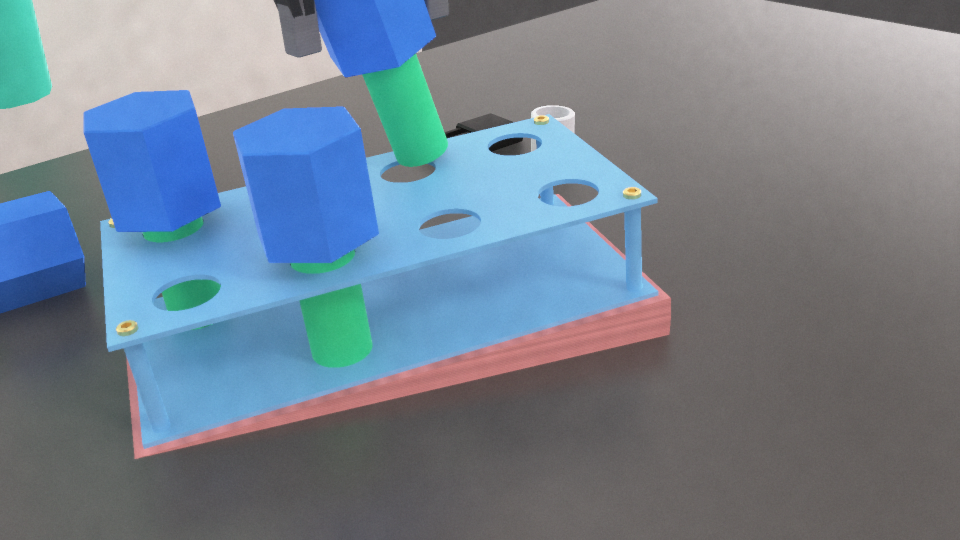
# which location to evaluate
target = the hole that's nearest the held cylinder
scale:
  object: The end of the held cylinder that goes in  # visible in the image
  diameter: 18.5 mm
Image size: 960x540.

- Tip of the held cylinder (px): (422, 150)
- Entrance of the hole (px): (407, 170)
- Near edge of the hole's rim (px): (409, 182)
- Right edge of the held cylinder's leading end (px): (447, 142)
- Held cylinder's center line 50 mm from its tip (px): (371, 18)
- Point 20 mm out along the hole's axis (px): (399, 114)
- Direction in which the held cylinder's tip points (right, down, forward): [0.28, 0.74, 0.61]
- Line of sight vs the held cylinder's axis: 60 degrees
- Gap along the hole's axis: 3 mm
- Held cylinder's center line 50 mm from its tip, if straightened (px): (401, 4)
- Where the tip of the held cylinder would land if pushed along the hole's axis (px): (423, 157)

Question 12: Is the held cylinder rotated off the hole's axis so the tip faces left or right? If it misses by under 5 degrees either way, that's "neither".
Right

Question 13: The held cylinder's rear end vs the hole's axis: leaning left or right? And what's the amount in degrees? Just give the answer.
Left, 11 degrees

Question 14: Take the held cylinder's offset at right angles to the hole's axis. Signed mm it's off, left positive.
-6 mm

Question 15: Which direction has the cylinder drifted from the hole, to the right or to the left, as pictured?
It has drifted to the right.

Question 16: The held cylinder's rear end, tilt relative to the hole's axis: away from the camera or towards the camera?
Towards

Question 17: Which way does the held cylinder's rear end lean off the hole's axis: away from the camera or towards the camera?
Towards

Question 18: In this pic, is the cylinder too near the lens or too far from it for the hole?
Too far
